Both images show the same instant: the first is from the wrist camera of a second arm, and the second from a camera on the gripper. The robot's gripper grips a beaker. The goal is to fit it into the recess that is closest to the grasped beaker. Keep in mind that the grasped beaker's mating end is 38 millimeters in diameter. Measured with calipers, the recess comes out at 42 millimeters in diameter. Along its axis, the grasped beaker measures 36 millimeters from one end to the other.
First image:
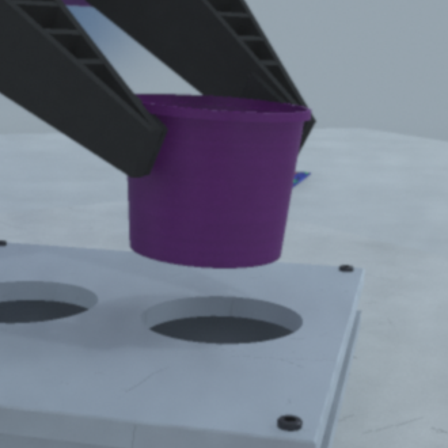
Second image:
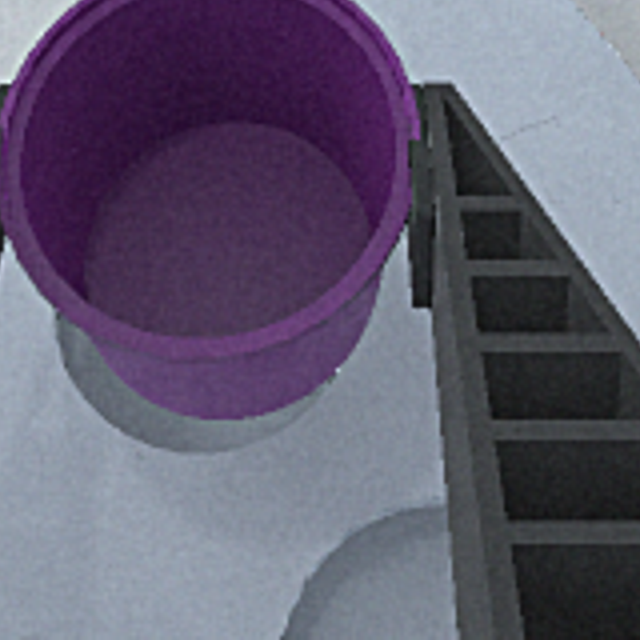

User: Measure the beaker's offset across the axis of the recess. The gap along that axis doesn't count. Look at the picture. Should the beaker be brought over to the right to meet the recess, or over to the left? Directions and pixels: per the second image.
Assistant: left
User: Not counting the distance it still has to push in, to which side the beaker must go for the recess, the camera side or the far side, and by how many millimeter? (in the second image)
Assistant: To the far side, 3 mm.
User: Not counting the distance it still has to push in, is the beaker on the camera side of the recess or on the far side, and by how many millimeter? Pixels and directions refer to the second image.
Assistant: On the camera side, 3 mm.
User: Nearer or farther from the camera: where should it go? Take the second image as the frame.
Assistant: farther
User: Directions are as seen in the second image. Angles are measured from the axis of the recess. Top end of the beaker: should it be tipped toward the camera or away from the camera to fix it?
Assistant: toward
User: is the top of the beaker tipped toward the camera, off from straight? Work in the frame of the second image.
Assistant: no
